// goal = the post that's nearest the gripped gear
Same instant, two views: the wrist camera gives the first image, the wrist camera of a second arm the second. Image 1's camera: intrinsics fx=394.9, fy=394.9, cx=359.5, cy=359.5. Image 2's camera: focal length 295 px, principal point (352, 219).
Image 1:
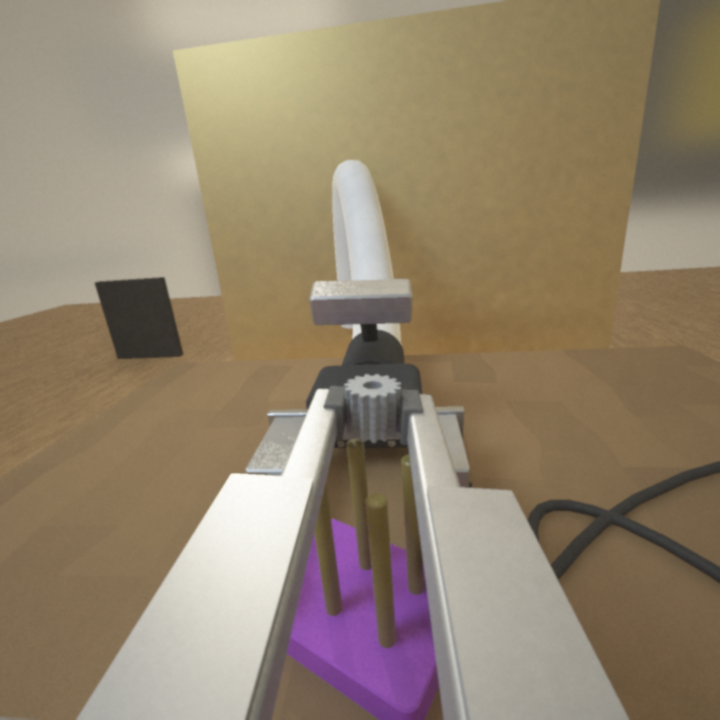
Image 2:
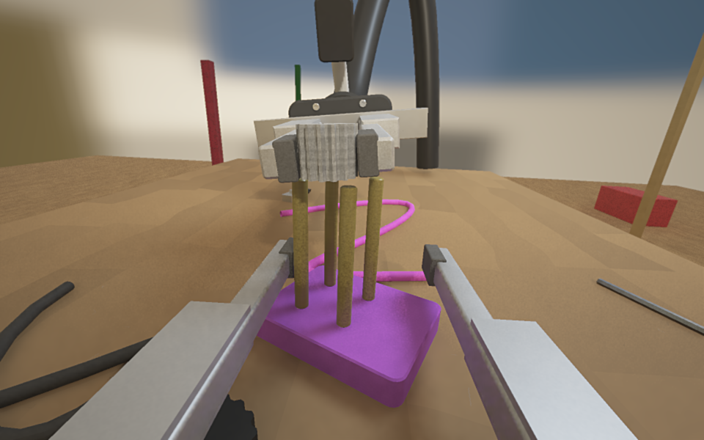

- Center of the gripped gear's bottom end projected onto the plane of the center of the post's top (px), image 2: (328, 187)
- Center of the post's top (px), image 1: (354, 442)
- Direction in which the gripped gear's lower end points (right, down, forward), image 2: [0.01, 0.95, 0.33]
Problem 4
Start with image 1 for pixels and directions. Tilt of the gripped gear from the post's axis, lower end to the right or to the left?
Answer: Left
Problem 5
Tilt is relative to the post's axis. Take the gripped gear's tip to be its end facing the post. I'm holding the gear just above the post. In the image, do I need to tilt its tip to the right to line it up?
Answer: Yes
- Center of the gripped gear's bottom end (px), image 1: (373, 427)
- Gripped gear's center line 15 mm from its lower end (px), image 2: (327, 135)
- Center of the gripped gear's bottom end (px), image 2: (329, 176)
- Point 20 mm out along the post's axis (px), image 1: (350, 397)
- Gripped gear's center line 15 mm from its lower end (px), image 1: (372, 394)
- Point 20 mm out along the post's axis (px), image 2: (350, 133)
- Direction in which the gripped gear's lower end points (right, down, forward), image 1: [0.02, 0.94, 0.34]
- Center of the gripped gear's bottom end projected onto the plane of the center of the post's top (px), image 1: (373, 437)
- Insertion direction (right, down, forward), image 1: [0.08, 0.94, 0.34]
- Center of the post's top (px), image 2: (348, 186)
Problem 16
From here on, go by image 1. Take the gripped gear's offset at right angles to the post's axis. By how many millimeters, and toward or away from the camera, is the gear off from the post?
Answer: 2.7 mm away from the camera.
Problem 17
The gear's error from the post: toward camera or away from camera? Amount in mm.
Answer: Away from camera, 2.7 mm.
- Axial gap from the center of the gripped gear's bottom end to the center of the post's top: 4.4 mm
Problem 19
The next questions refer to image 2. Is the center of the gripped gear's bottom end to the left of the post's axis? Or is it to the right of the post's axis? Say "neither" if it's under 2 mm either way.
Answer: Left
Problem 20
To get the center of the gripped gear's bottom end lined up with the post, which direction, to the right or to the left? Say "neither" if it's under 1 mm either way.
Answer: Right
